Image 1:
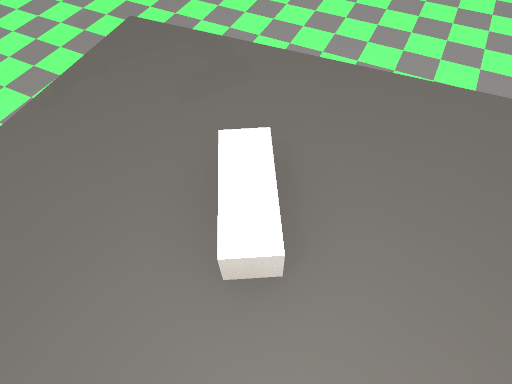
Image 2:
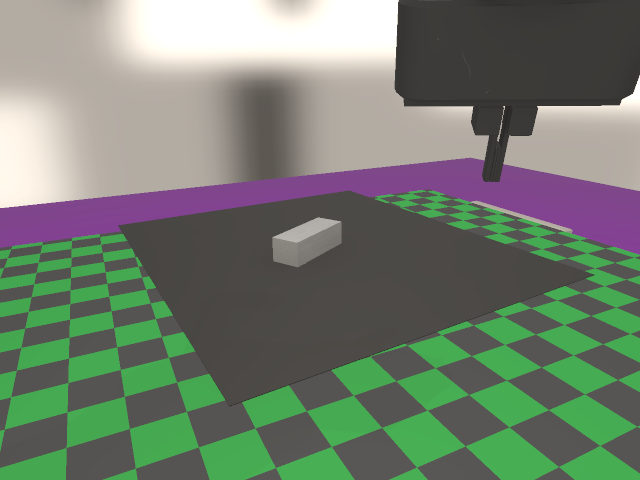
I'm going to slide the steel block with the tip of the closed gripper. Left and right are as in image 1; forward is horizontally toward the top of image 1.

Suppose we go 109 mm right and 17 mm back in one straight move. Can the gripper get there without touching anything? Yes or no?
Yes
